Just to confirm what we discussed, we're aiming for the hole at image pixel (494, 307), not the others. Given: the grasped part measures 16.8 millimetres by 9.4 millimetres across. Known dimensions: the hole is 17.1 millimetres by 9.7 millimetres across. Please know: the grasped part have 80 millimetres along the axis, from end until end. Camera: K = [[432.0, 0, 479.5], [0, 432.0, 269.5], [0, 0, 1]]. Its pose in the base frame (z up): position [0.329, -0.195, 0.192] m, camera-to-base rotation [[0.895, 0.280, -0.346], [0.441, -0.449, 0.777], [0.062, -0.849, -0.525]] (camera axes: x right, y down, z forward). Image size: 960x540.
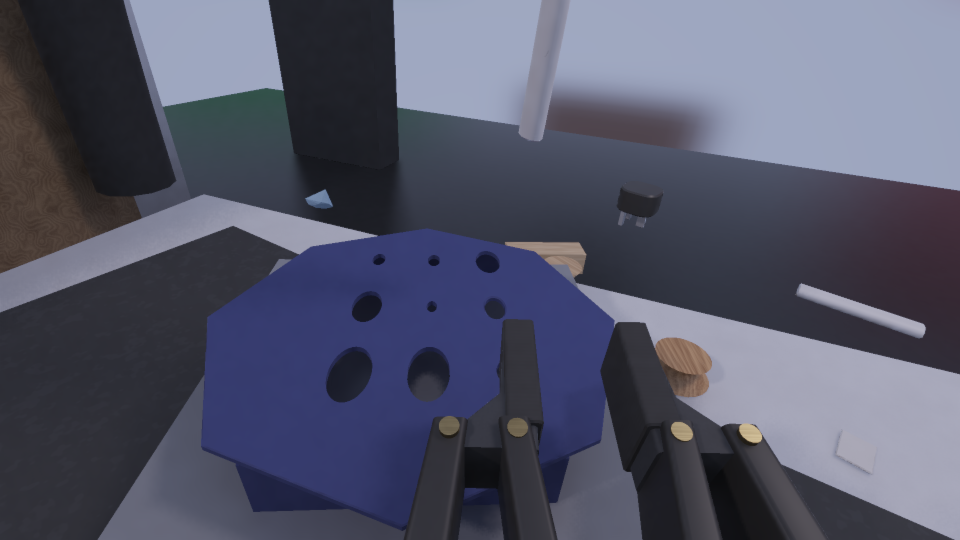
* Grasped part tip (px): (530, 136)
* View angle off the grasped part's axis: 77°
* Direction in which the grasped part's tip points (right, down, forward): [-0.13, 0.85, 0.52]
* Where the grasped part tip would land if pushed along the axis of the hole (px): (510, 295)
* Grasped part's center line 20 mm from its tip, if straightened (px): (536, 83)

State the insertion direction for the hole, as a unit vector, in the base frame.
[0.00, 0.00, -1.00]

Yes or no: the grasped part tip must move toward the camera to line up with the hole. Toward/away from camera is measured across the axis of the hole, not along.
Yes

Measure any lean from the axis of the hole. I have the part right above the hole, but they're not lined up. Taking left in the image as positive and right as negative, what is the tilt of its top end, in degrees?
-4°

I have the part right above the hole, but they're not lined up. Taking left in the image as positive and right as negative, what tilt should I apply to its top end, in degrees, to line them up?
4°

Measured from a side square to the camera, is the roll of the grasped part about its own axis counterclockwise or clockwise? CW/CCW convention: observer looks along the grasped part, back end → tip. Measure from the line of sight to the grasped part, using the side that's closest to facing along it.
Counterclockwise

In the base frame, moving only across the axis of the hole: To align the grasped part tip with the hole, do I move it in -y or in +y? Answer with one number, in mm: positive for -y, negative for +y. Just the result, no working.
13.2

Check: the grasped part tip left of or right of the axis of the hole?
Right

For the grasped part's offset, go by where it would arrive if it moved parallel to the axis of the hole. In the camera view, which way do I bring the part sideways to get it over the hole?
To the left
